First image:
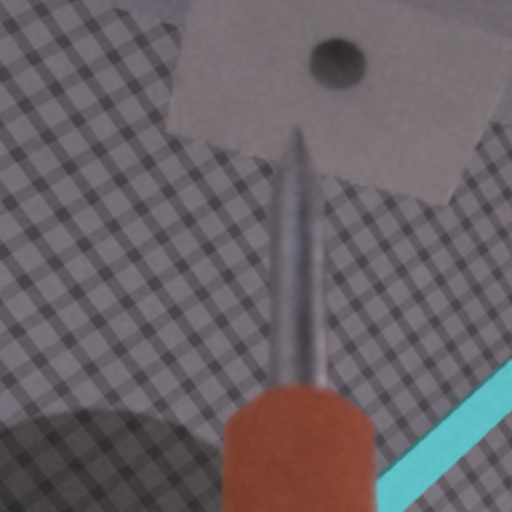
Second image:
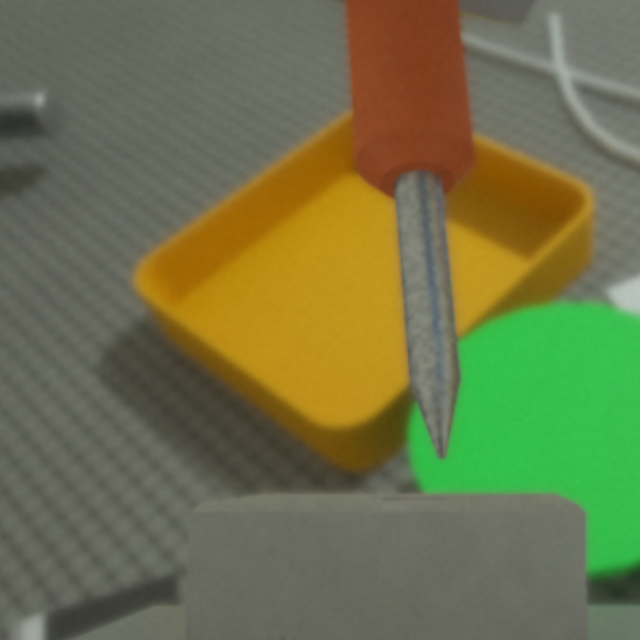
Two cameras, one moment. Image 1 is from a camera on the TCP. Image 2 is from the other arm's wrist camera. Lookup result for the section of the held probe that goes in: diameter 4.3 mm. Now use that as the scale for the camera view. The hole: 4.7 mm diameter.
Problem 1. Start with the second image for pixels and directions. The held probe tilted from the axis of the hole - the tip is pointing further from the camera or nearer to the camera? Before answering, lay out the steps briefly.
If it were straight, the held probe would be seen about 90° from end-on
It's seen about 103° from end-on
Its rear end leans 103 - 90 = 13° further from the camera, so its tip points nearer to the camera
Answer: nearer
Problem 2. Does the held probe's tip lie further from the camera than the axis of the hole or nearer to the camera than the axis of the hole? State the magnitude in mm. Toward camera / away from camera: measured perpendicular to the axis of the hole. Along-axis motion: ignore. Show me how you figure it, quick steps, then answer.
The second image: tip at [442, 458], hole at [409, 498]
The first image: tip at [296, 127], hole at [337, 71]
Let g be the gap along the axis, d the offset away from the second image's camera, and s the offset to the right in the second image
s ≈ 2.5 mm
In the second image it looks 3.1 mm out along the axis: 1.0 g + 0.05 d = 3.1
In the first image it looks 4.4 mm out along the axis: 0.55 g + 0.82 d - 0.17 s = 4.4
Solving: g = 2.9 mm, d = 3.9 mm
Answer: further, 3.9 mm
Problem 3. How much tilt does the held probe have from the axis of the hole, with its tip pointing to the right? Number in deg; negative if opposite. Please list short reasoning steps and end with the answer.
Tip at [442, 458]
30 mm back along its center line: [413, 131]
If it were straight, that would be at [443, 87]
The difference has a component of 29.8 px to the left
At about 11.8 px/mm, that's 29.8 / 11.8 = 2.5 mm
Its rear end leans asin(2.5 / 30) = 5° that way, so its tip points to the right
Answer: 5
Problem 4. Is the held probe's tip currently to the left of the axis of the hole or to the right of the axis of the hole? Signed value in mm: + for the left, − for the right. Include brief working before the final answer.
Tip at [442, 458], hole at [409, 498]
Gap along the axis ≈ 2.9 mm
Pushed straight in, it lands at [442, 495]
Its miss has a component of 32.8 px to the right
Scale that way ≈ 13.21 px/mm
Offset = 32.8 / 13.21 = 2.5 mm
Answer: -2.5
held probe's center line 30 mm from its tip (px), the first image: [300, 474]
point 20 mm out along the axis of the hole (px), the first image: [334, 243]
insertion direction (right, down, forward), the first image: [-0.03, -0.81, 0.58]
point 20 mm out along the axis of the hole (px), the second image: [410, 229]
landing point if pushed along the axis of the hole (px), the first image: [297, 105]
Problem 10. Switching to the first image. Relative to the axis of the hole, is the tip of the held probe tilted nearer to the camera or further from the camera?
nearer
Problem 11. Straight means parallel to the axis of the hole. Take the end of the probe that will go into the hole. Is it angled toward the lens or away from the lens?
Toward the lens
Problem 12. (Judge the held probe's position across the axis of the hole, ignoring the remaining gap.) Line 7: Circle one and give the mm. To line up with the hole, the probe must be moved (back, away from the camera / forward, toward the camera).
Forward, toward the camera, 3.5 mm
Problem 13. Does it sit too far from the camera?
Yes.
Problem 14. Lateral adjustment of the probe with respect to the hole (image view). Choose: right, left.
Right
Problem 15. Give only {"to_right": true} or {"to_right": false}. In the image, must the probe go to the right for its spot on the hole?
{"to_right": true}
